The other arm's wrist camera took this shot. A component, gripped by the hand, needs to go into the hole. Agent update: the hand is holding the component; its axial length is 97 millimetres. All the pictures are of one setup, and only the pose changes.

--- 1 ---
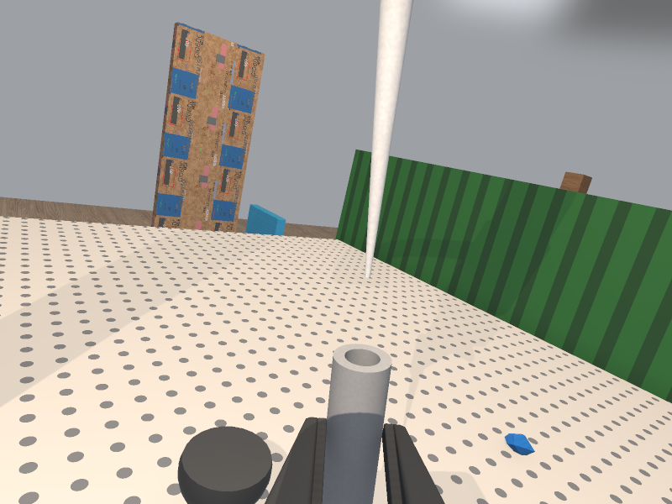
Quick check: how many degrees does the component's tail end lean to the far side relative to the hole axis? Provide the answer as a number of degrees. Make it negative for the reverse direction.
-2
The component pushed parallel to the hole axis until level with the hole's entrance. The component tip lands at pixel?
(356, 369)

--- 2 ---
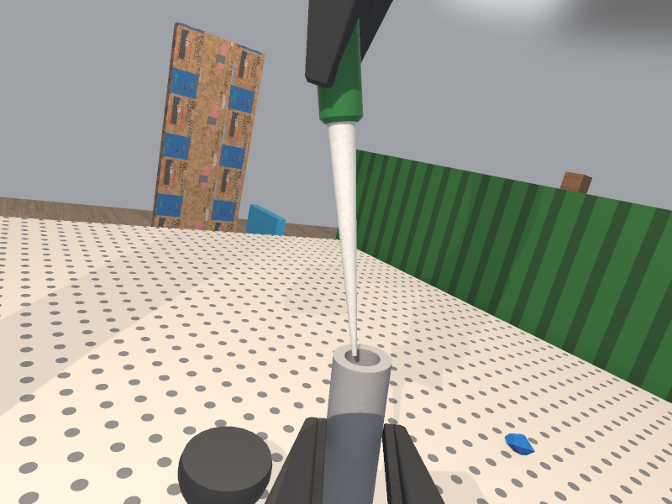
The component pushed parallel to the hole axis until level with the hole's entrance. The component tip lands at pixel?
(354, 355)

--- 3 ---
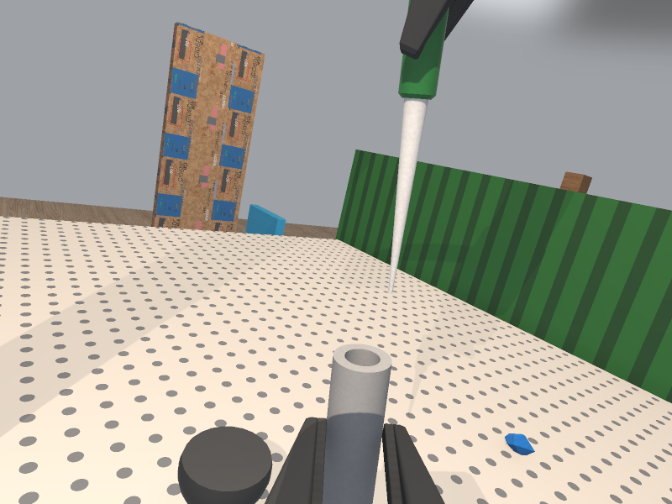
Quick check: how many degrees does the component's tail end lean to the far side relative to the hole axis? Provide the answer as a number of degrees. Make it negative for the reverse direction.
-8
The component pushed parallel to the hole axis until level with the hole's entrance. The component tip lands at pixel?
(386, 320)

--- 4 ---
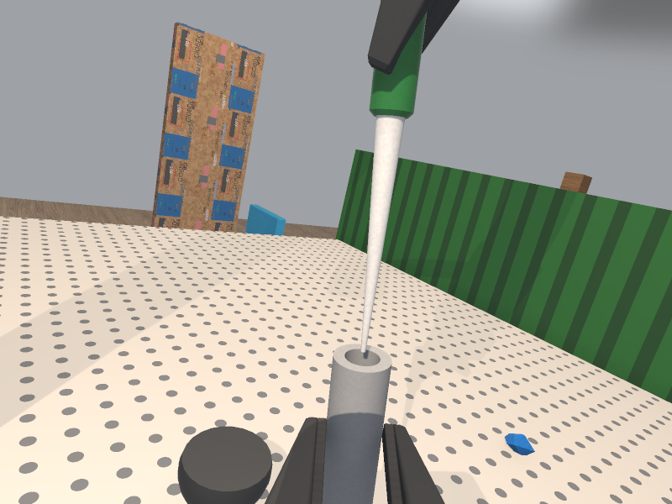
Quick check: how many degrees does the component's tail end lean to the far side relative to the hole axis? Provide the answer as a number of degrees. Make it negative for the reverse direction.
0
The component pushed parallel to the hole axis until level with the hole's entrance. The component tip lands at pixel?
(362, 357)

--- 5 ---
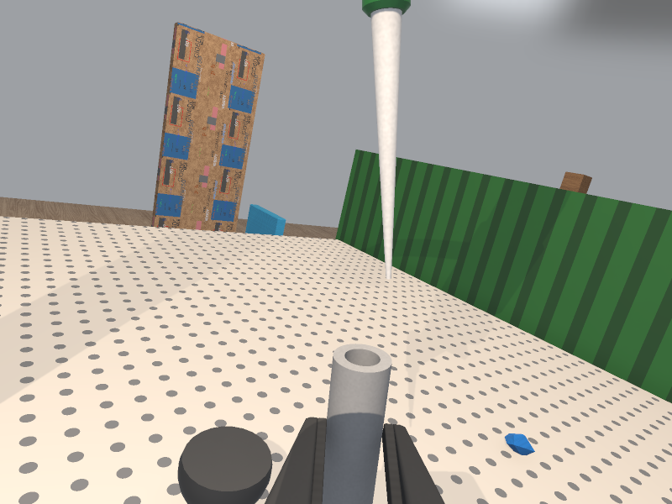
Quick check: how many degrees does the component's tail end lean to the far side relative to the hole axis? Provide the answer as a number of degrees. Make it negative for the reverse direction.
-2
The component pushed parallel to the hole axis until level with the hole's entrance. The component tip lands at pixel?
(378, 360)

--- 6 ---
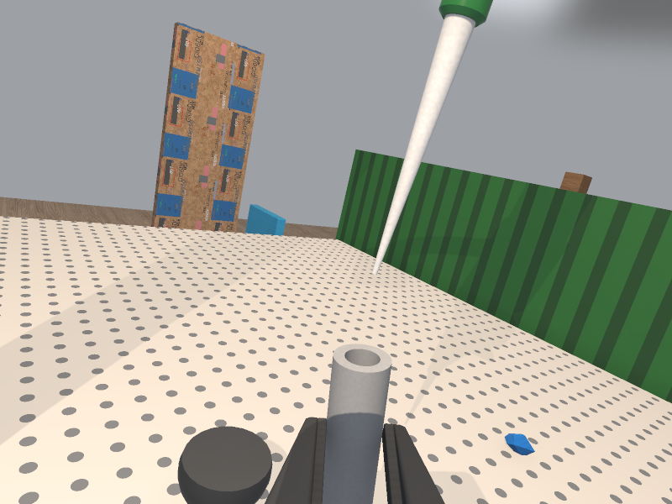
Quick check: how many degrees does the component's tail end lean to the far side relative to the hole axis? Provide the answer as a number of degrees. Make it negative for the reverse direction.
-1
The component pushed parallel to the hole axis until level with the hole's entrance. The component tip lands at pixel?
(364, 357)

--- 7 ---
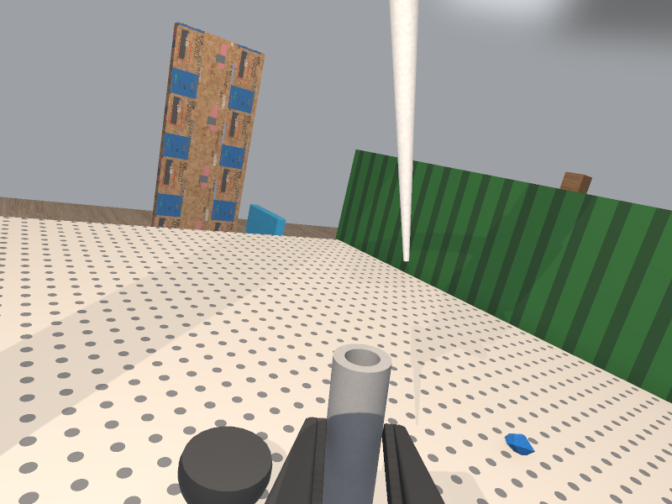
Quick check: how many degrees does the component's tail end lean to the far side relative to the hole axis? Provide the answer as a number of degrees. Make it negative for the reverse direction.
+2
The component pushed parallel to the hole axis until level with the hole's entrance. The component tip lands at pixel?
(391, 370)

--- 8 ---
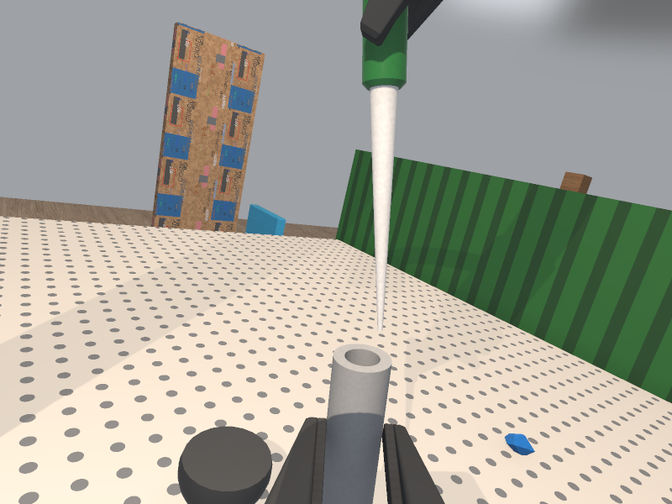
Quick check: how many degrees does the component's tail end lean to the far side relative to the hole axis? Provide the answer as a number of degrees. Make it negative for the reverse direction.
+3
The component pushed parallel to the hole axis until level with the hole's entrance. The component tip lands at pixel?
(376, 360)
